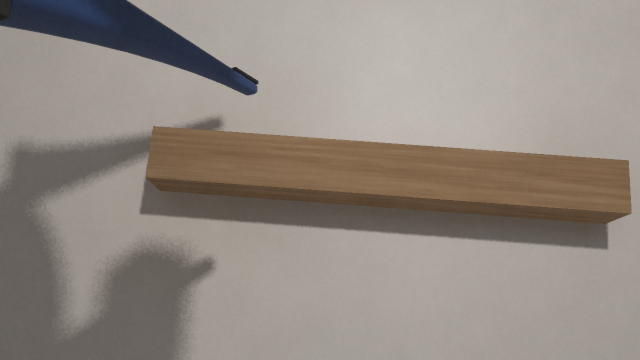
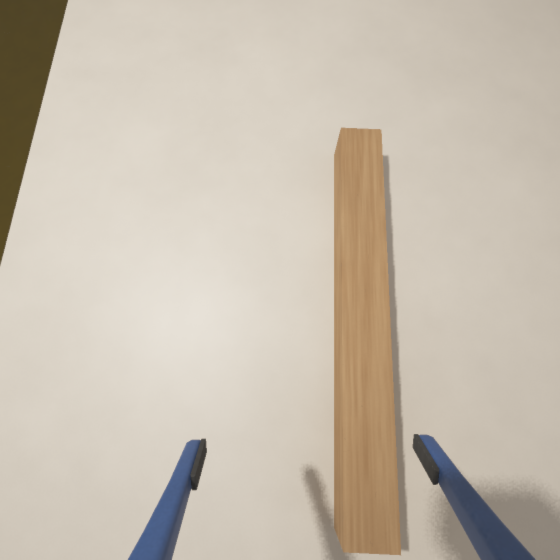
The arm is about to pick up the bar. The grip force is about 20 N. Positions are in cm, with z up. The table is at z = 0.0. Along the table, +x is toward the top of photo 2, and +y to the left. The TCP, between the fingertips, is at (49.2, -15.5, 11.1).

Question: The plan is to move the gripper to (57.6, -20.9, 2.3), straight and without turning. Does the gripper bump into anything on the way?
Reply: No

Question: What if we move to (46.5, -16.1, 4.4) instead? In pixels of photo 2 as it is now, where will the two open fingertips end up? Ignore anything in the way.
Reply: (243, 480) and (377, 477)

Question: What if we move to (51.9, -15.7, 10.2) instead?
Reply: (220, 356) and (398, 353)

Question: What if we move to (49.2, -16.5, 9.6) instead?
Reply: (242, 437) and (423, 433)

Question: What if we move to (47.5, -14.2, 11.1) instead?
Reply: (159, 506) and (375, 501)
